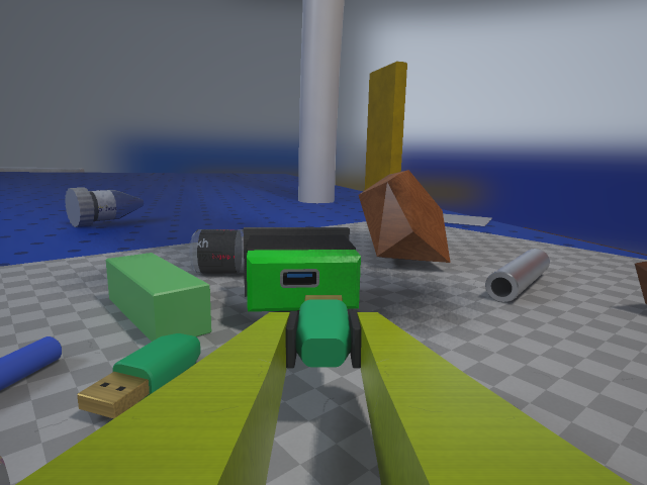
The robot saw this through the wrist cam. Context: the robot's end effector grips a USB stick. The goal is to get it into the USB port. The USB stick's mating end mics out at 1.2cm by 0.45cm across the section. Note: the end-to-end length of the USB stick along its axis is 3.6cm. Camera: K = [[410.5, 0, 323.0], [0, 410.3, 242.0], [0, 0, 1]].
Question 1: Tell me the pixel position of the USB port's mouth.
(299, 278)
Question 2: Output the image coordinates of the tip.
(323, 301)
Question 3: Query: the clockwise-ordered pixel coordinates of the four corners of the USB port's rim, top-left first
(283, 272), (316, 271), (316, 284), (283, 285)
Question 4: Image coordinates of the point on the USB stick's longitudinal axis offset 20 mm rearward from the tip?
(323, 326)
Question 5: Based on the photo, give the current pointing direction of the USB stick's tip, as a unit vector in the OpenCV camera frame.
[0.00, -0.21, 0.98]
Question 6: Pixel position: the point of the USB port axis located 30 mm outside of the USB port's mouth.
(307, 307)
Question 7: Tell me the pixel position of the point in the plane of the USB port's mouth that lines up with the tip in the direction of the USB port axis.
(315, 281)
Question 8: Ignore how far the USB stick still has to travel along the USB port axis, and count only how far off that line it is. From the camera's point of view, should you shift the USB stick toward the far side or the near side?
The near side
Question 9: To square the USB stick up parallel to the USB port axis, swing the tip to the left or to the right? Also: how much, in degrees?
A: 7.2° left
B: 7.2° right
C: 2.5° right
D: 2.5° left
A
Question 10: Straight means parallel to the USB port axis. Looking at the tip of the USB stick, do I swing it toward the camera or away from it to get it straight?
Toward
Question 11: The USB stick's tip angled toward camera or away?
away
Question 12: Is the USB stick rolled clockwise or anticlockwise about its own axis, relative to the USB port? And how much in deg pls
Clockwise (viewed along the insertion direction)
1.2° anticlockwise
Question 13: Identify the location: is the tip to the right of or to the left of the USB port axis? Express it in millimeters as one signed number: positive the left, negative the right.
-5.4
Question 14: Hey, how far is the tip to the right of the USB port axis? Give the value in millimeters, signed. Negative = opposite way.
5.4
